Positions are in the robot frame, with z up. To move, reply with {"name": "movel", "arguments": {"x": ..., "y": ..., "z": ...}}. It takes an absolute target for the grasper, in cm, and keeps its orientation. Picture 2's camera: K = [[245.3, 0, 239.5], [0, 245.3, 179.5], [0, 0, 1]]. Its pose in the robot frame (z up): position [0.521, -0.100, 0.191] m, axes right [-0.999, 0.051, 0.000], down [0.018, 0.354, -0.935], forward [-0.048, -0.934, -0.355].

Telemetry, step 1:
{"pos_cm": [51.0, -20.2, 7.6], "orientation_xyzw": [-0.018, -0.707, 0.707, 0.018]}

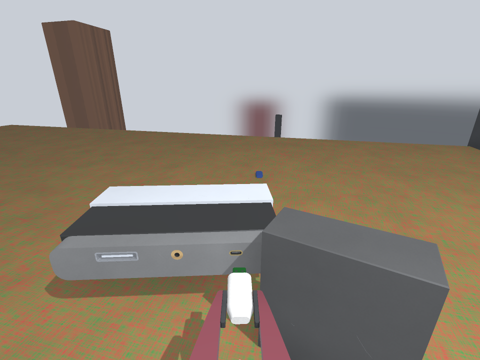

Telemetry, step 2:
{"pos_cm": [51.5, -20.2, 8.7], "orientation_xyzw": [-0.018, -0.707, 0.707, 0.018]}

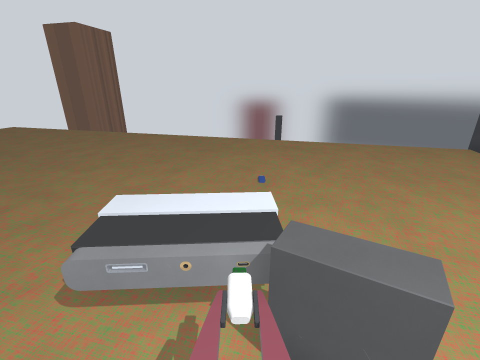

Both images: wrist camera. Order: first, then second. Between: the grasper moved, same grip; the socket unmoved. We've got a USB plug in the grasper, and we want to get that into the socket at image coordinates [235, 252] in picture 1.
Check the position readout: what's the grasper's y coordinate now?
-20.2 cm
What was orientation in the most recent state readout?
[-0.018, -0.707, 0.707, 0.018]
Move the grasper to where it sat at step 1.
{"name": "movel", "arguments": {"x": 51.0, "y": -20.2, "z": 7.6}}
